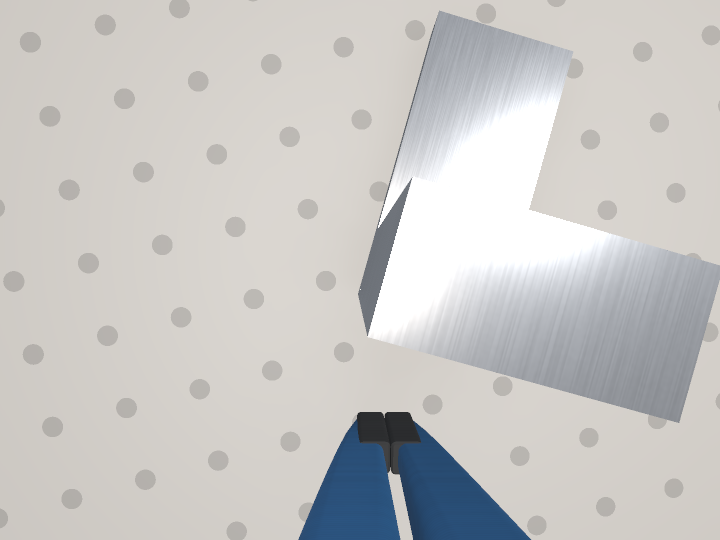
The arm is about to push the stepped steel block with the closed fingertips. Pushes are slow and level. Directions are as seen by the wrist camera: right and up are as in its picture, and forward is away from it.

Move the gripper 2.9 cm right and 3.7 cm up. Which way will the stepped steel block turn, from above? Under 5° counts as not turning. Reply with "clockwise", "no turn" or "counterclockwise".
counterclockwise

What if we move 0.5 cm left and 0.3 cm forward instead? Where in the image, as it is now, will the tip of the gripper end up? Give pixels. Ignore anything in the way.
(367, 420)
